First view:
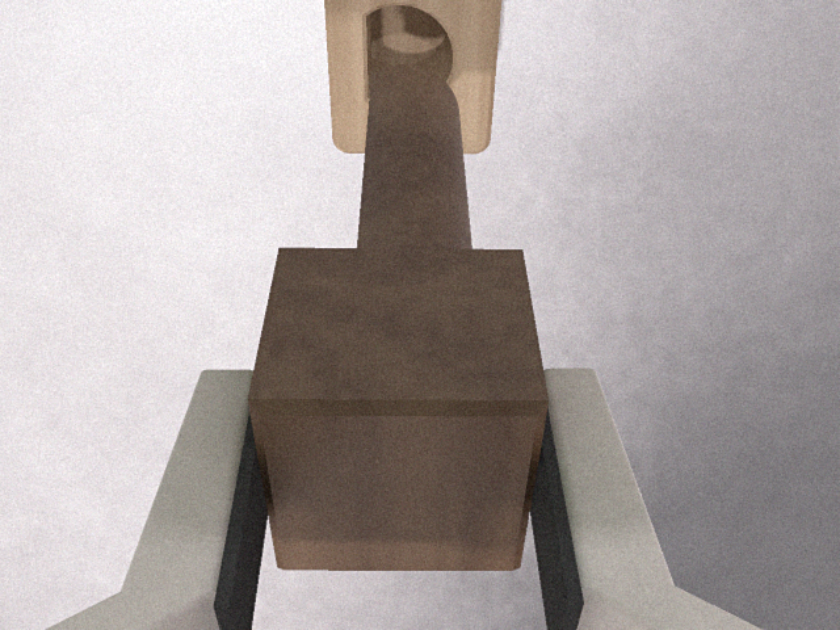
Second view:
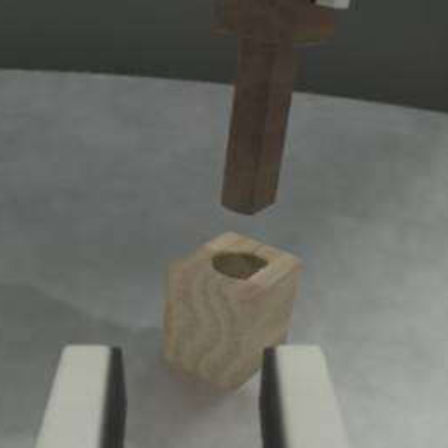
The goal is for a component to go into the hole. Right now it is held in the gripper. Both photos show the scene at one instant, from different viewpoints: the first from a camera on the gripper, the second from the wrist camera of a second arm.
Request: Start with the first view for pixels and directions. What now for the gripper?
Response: Move the component 0.8 mm to the left and 0.8 mm nearer to the camera. Then push it straight in.
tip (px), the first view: (404, 117)
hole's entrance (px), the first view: (399, 60)
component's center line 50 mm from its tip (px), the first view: (401, 312)
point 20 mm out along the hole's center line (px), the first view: (399, 110)
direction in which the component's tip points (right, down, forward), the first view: [-0.01, -0.65, 0.76]
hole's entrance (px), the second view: (241, 264)
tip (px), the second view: (249, 204)
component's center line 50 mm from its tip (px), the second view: (271, 49)
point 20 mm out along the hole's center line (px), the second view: (249, 208)
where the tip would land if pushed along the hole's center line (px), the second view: (241, 262)
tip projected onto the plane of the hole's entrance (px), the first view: (404, 64)

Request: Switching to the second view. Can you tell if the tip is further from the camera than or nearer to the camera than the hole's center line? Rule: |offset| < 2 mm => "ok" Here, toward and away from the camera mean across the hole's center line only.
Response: ok
